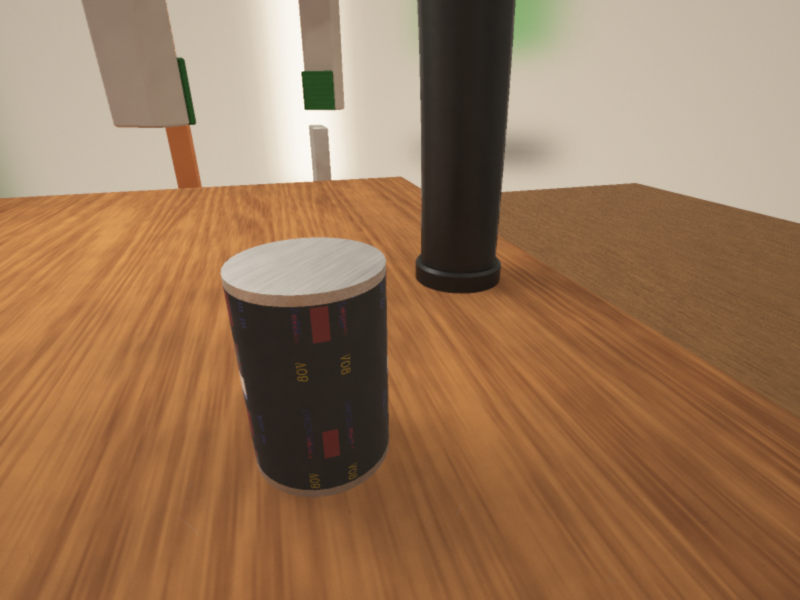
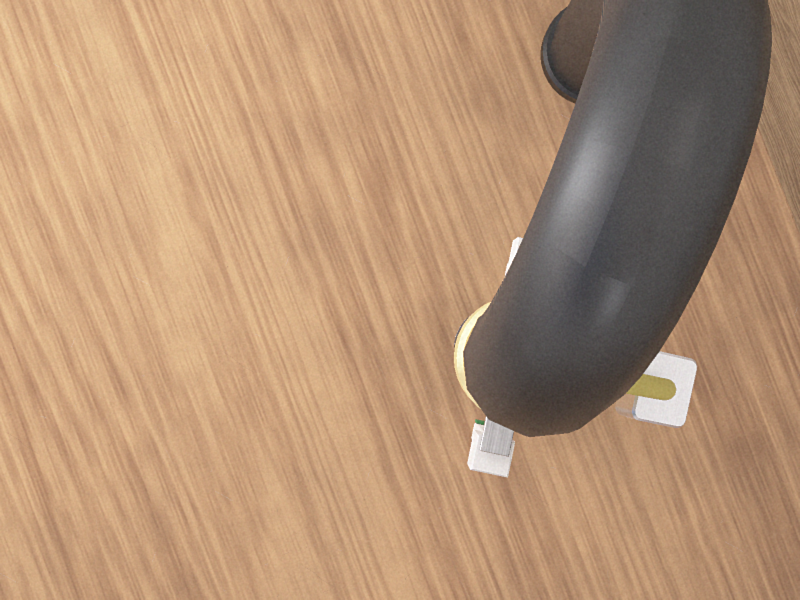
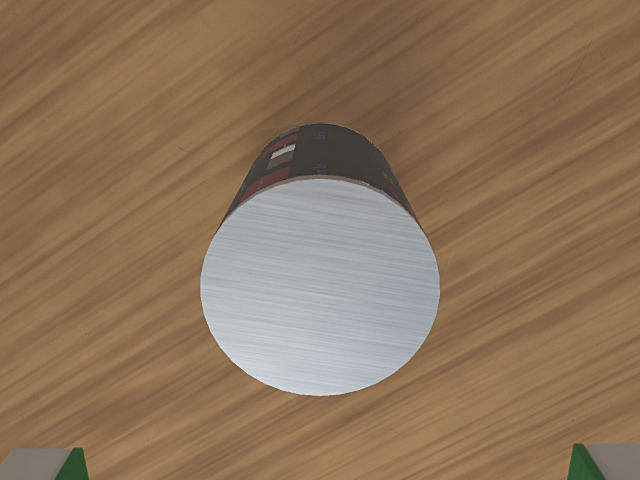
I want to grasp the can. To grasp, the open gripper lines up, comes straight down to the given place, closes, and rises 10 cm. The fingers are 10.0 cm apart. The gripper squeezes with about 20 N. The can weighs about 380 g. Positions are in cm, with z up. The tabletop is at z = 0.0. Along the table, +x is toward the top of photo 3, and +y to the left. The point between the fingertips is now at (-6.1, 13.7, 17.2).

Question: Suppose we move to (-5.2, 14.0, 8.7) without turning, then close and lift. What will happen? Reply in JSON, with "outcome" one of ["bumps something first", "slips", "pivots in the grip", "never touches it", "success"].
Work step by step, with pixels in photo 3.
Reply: Open fingertips: (175, 272) and (461, 269)
Their height above the table: 8.7 cm
Way in: clear.
The fingers overlap it by 2.3 cm from their tips.
Width at the pads: 7.3 cm
Once gripped, the pads press on it head-on.
Weight: about 380 g
Center of mass: (320, 235), 0.2 cm horizontally from the middle of where it's gripped
The pads can hold that.
Answer: {"outcome": "success"}
